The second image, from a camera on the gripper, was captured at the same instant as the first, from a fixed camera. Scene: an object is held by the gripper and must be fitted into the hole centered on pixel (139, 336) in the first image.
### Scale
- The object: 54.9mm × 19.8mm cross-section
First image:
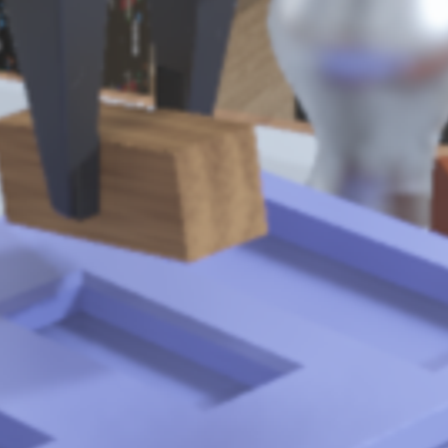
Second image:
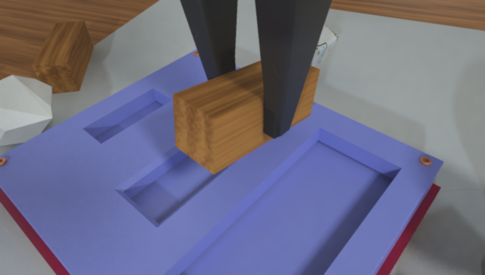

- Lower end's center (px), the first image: (132, 228)
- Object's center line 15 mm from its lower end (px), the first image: (122, 153)
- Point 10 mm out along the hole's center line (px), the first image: (139, 288)
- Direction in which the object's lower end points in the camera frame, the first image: [0.14, 0.90, 0.40]
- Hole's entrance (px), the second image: (196, 159)
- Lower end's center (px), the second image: (248, 129)
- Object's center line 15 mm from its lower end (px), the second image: (251, 95)
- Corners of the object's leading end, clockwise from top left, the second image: (175, 146), (273, 97), (310, 115), (213, 174)
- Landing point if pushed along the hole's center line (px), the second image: (249, 152)
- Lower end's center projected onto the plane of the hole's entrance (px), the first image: (133, 288)
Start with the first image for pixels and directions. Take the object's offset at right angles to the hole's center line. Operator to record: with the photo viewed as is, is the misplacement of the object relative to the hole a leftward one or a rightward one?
Leftward
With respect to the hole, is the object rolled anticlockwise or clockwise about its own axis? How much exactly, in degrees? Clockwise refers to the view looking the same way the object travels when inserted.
2° clockwise
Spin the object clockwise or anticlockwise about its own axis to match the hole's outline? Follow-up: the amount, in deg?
2° anticlockwise
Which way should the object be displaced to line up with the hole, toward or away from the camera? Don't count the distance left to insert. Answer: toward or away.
toward
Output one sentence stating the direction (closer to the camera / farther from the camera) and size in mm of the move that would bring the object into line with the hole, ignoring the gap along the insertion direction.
Move it 21.7 mm closer to the camera.
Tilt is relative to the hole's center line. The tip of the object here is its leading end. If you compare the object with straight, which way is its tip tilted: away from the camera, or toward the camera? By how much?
Toward the camera, 6 degrees
